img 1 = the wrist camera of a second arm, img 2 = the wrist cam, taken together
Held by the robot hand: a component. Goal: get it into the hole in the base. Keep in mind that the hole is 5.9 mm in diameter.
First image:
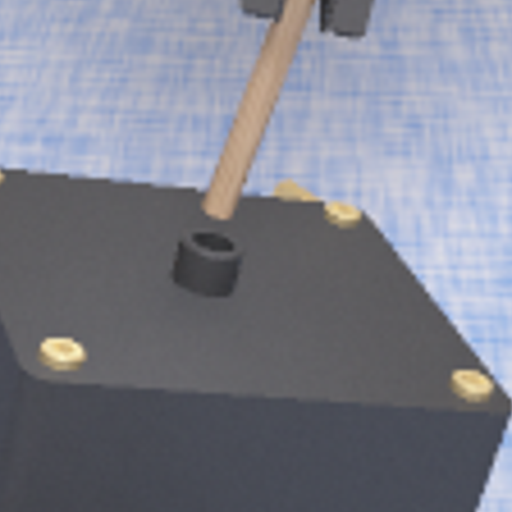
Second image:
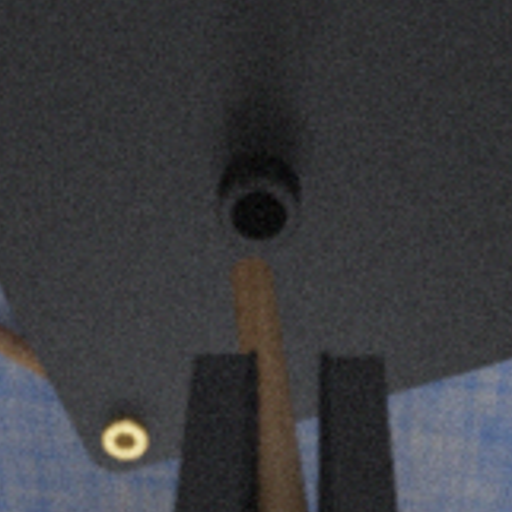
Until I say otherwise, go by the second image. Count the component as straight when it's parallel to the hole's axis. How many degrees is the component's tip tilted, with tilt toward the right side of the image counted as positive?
-5°
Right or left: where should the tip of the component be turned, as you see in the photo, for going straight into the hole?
right
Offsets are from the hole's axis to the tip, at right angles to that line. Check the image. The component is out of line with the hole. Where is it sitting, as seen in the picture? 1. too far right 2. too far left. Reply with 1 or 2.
2
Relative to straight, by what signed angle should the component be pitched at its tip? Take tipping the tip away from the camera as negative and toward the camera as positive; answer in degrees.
-7°
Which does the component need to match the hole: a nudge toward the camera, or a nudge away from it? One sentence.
It needs a nudge toward the camera.
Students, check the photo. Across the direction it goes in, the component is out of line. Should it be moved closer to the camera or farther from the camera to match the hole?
Closer
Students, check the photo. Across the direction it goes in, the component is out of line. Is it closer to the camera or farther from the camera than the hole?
Farther
